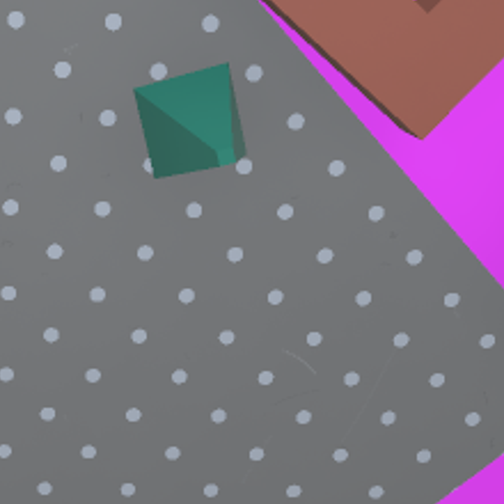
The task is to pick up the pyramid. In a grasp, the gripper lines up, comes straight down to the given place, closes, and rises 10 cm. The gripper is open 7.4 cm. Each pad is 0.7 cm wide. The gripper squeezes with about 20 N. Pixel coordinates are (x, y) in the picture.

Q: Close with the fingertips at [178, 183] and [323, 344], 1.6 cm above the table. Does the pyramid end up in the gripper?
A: No
